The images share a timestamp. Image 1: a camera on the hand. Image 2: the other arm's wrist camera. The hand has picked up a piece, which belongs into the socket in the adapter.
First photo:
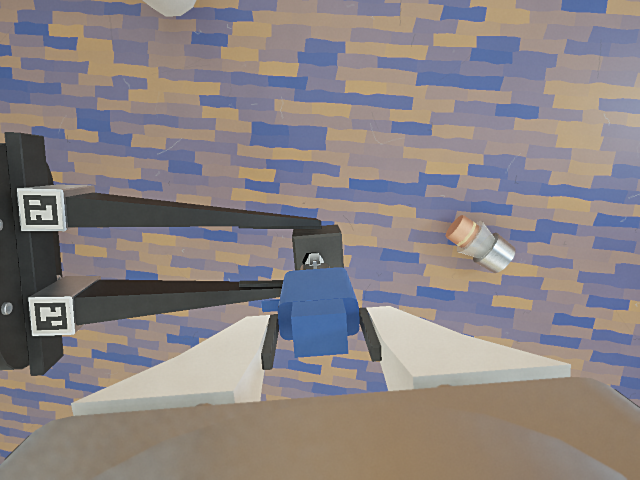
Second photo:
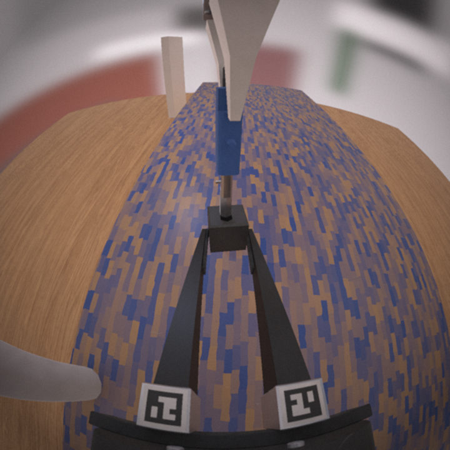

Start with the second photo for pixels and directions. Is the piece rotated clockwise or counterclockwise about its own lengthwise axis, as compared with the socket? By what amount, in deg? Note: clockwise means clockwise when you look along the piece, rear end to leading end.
clockwise, 1°

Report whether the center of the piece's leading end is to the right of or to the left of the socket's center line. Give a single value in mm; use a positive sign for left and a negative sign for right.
0.7

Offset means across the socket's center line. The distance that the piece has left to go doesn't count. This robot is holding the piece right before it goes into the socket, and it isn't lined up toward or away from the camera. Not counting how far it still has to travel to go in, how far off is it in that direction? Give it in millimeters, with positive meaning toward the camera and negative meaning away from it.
-1.2 mm

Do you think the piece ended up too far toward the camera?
No

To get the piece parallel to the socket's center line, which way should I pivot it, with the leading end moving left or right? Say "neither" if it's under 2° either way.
neither
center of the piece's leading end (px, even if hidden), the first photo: (314, 260)
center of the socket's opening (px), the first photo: (311, 261)
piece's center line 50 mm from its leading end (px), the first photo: (317, 298)
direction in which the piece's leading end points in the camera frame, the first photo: [-0.03, -0.19, 0.98]
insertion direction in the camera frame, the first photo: [-0.03, -0.19, 0.98]
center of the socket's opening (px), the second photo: (226, 217)
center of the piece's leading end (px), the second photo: (225, 213)
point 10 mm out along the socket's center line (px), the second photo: (226, 205)
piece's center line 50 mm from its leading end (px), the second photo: (227, 140)
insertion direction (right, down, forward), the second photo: [-0.02, 0.74, 0.67]
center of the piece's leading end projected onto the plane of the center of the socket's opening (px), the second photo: (225, 216)
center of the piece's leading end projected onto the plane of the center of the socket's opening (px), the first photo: (314, 259)
